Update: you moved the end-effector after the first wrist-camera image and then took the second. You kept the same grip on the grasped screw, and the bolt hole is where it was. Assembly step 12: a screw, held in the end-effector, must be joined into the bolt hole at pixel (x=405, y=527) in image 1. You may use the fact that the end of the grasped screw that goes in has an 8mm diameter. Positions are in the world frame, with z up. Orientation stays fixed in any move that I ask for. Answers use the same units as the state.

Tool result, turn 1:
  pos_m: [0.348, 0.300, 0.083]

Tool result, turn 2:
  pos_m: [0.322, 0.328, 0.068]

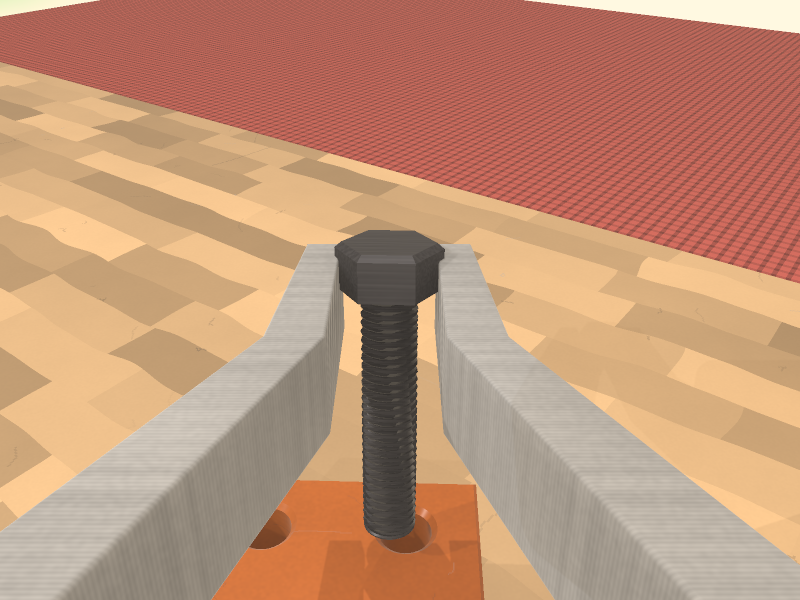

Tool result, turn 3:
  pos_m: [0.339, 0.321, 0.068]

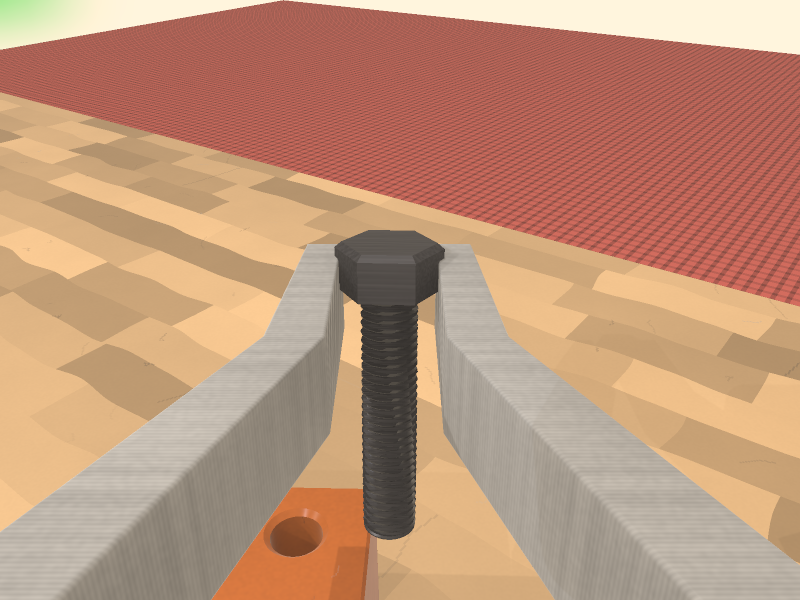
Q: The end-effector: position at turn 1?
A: [0.348, 0.300, 0.083]
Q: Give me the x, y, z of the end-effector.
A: [0.339, 0.321, 0.068]
